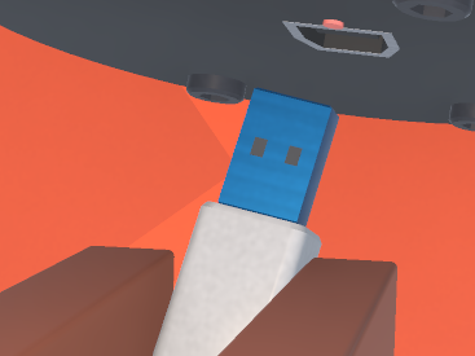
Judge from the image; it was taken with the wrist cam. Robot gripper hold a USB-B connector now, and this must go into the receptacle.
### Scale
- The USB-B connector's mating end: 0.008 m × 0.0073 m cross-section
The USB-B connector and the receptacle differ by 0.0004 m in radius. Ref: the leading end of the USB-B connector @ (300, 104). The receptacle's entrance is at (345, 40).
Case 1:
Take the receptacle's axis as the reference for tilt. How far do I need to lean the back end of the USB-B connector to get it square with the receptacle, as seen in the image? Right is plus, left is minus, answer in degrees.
7.7°

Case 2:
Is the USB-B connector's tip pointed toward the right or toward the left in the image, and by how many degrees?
Toward the right, 7.7°

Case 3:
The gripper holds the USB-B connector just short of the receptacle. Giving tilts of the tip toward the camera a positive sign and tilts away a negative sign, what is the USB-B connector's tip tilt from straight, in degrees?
+1.8°

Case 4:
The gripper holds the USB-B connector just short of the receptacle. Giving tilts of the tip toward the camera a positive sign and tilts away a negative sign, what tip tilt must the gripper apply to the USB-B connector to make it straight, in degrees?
-1.8°

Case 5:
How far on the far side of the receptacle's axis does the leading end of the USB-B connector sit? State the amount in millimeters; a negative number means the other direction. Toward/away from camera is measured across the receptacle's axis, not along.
0.8

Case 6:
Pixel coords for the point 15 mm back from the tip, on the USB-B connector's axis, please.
(255, 249)

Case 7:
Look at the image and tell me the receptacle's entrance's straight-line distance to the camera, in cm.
15.1 cm

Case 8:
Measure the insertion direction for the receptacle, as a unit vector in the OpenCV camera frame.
[0.12, -0.96, 0.26]

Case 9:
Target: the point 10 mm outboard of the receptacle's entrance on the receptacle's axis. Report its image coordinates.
(329, 136)

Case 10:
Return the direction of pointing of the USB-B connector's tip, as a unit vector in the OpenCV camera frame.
[0.25, -0.94, 0.25]

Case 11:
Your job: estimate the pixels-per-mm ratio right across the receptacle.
10.0

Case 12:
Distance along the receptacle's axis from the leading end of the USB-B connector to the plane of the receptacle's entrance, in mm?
7.0 mm

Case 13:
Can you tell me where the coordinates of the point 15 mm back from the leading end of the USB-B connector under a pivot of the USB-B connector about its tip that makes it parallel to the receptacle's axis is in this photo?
(275, 252)
